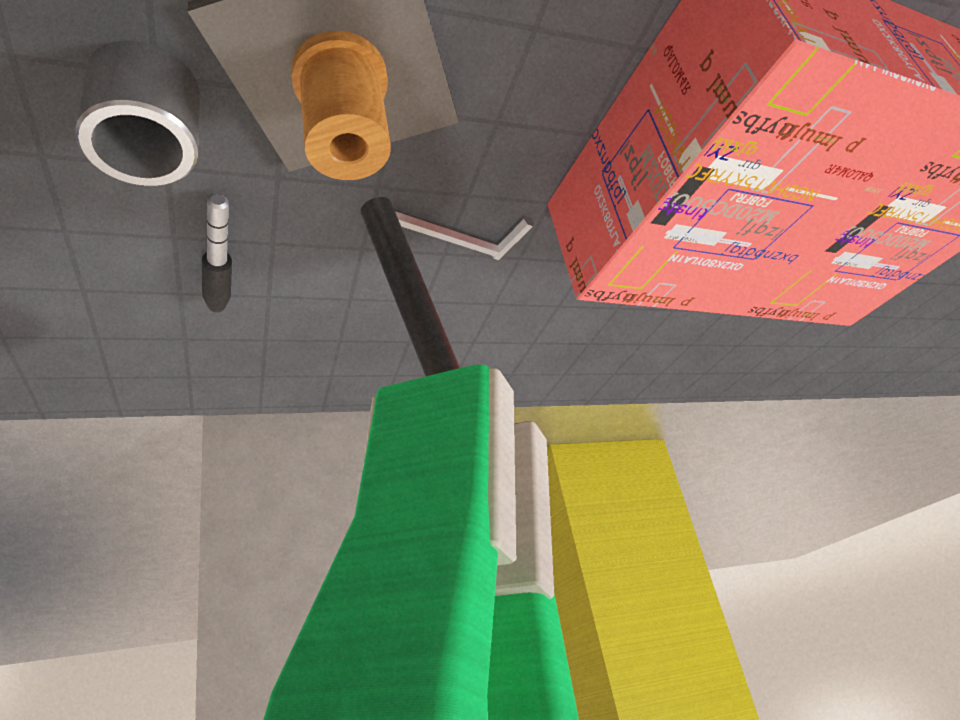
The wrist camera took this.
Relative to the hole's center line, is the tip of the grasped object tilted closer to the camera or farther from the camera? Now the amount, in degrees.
Closer, 8°

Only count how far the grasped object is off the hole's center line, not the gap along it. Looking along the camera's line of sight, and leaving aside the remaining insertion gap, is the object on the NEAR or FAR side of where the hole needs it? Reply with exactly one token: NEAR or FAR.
NEAR

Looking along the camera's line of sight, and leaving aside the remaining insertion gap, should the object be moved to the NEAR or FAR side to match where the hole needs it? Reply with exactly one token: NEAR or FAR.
FAR

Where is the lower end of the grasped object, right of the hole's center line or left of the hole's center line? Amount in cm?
Right, 0.47 cm

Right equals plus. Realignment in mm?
-4.7 mm

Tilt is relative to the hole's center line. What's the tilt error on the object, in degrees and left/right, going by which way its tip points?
12° left

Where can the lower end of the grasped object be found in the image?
(376, 207)

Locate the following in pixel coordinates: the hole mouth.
(348, 148)

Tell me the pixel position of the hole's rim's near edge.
(346, 134)

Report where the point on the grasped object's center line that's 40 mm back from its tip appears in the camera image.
(438, 362)

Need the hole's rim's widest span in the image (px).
37 px

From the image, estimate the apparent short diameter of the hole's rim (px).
28 px

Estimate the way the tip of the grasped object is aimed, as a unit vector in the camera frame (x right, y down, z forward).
[-0.37, -0.87, 0.32]

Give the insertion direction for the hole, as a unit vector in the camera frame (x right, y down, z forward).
[-0.18, -0.86, 0.48]

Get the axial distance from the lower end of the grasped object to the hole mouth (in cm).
2.36 cm

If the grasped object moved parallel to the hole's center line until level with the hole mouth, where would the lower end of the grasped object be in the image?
(365, 134)
